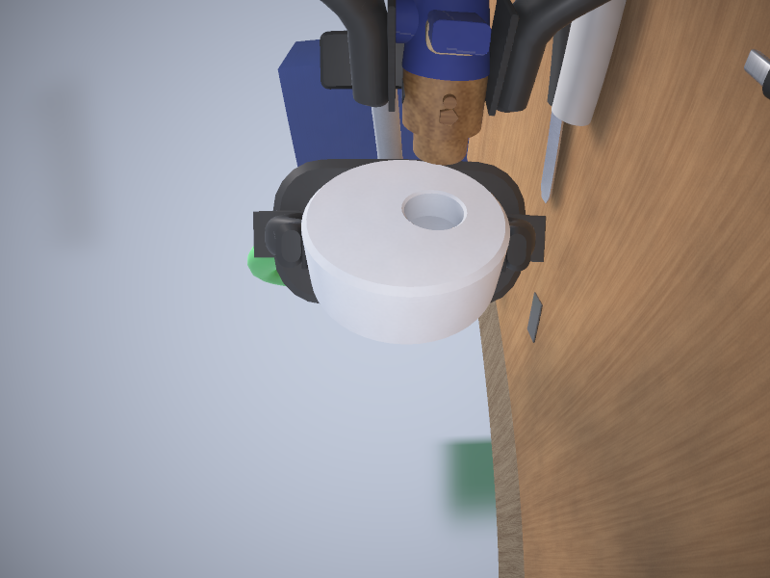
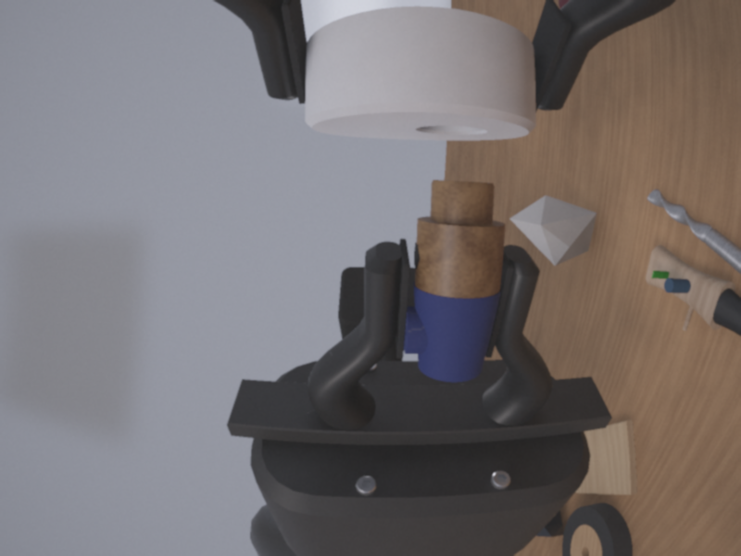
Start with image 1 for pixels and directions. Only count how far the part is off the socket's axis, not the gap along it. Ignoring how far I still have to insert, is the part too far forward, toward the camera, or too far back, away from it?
It's too far back.
